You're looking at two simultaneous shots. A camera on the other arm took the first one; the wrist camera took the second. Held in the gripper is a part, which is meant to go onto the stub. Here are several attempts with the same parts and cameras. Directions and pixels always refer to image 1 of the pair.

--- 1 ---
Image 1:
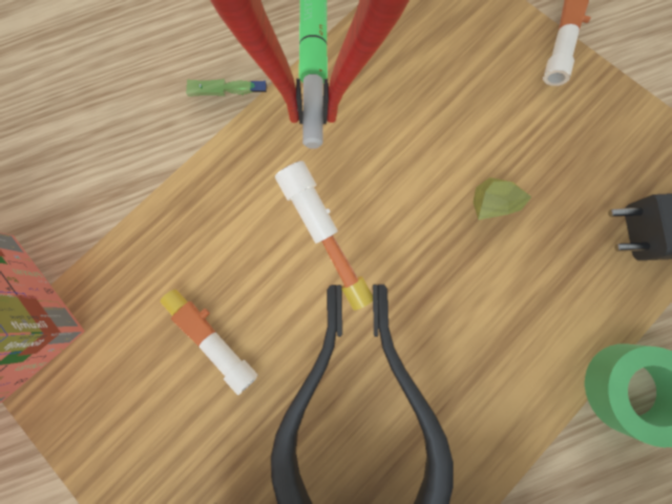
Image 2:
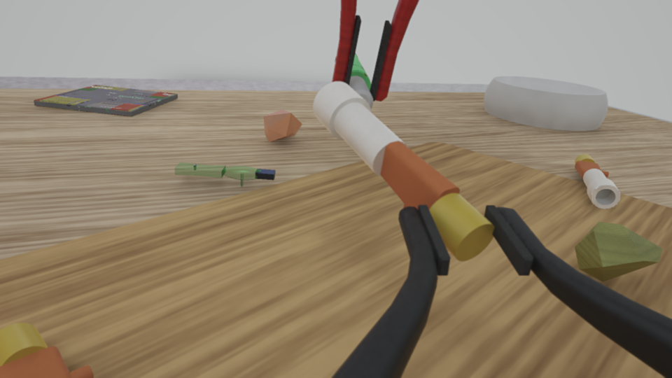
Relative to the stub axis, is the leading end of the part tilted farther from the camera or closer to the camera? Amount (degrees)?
12° closer

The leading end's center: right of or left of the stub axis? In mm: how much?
10.0 mm left
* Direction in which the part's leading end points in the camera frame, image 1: [-0.48, -0.87, -0.08]

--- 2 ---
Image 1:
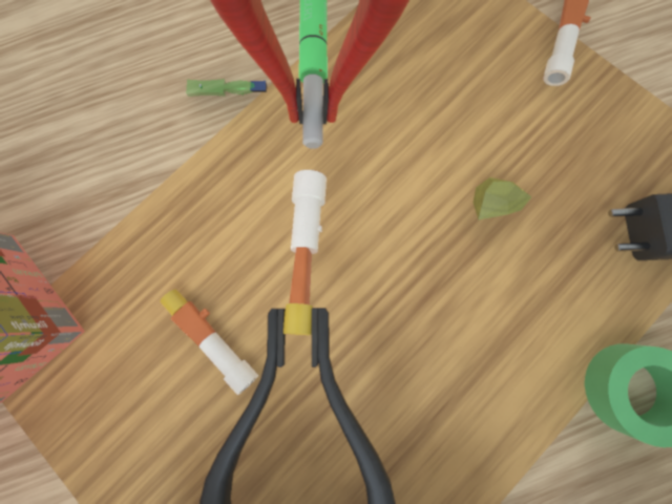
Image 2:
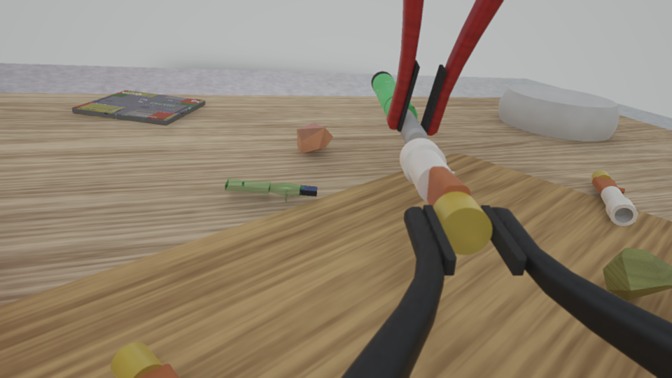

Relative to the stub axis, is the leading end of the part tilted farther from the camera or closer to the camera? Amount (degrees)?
6° farther

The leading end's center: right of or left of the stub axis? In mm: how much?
1.0 mm left
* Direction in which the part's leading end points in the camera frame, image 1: [0.06, -0.96, 0.27]

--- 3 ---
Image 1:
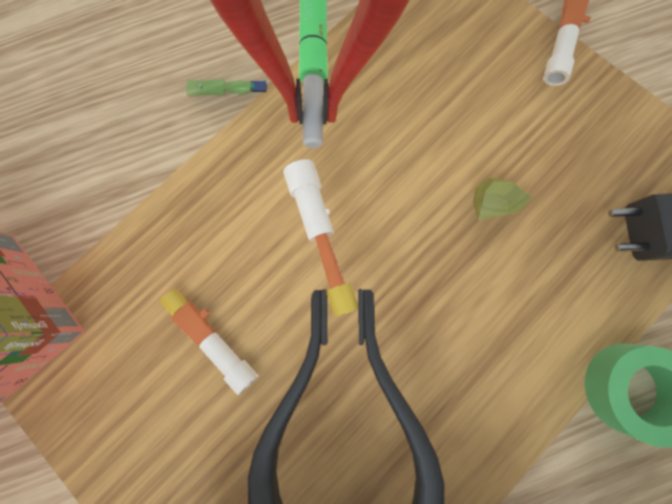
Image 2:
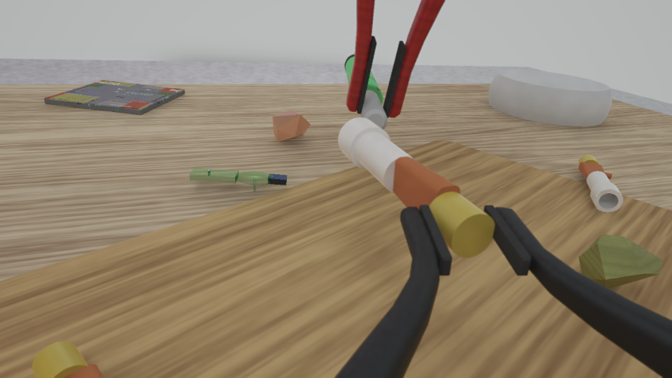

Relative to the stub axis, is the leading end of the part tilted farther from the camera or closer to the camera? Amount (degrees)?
3° farther

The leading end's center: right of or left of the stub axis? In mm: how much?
6.1 mm left
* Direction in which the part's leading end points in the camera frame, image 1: [-0.31, -0.93, 0.18]

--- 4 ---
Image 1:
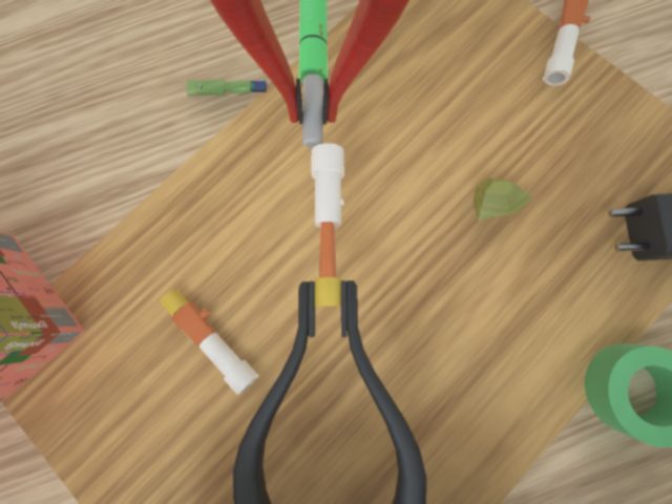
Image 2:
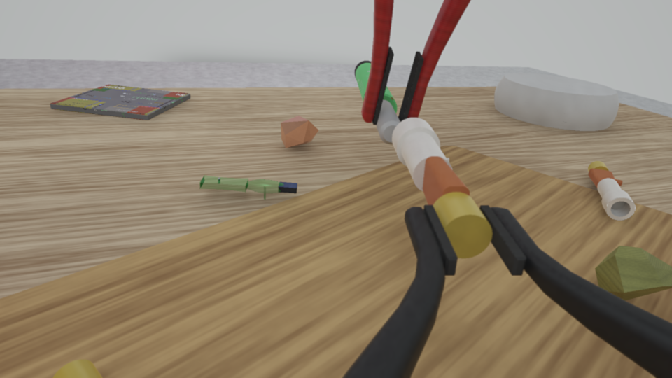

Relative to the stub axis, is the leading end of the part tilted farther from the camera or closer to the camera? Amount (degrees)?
0°

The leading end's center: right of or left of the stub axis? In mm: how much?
6.5 mm right
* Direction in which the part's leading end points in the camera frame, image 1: [-0.01, -0.98, 0.17]
